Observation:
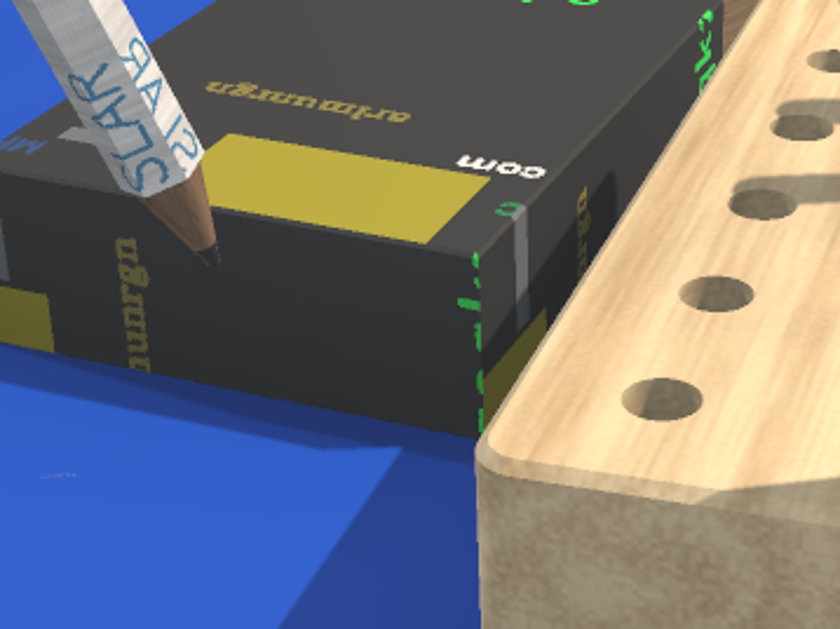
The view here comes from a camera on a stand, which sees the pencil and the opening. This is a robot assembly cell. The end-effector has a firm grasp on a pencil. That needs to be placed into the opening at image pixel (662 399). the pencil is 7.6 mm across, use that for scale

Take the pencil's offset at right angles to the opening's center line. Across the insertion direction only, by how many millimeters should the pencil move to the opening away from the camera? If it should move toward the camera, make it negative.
+9.9 mm
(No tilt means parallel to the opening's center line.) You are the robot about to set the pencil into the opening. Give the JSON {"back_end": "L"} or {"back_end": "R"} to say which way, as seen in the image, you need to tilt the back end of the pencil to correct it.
{"back_end": "R"}
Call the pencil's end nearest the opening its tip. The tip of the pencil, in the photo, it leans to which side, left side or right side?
right
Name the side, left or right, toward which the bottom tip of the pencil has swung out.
right
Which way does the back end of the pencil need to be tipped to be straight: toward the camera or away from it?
The back end needs to be tipped away from the camera.
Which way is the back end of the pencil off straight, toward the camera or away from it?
Toward the camera, by 6°.
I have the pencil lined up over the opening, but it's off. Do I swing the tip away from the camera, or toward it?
Toward the camera.
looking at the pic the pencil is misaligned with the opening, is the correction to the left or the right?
to the right
